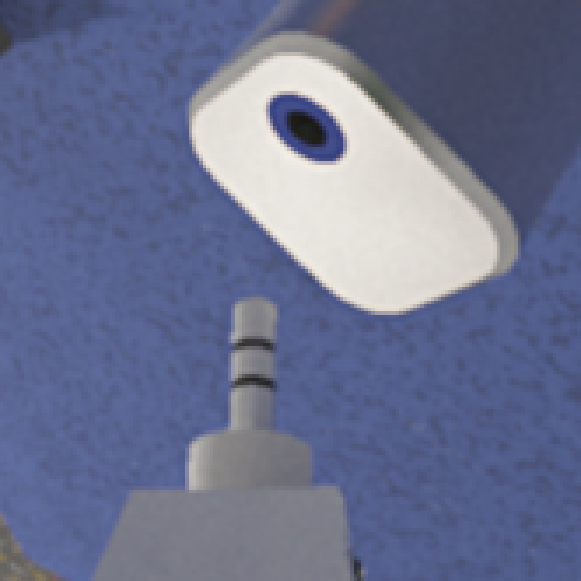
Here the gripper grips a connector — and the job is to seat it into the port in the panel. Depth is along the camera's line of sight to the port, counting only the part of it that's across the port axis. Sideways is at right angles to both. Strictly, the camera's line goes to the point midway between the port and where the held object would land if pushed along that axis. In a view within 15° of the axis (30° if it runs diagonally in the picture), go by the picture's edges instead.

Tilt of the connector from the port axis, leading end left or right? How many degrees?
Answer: left, 30°
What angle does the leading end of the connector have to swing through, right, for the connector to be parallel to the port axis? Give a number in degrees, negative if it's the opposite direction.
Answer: 30
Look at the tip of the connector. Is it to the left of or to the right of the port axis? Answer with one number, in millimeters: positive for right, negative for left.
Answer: 5.7
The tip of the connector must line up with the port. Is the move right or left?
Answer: left
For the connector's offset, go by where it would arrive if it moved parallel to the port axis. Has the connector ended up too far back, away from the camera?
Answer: Yes
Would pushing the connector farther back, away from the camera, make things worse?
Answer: Yes
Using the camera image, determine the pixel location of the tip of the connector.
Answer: (255, 303)
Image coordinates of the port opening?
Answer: (306, 128)
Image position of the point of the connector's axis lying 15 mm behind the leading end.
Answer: (250, 464)
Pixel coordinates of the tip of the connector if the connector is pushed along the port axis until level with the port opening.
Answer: (309, 232)
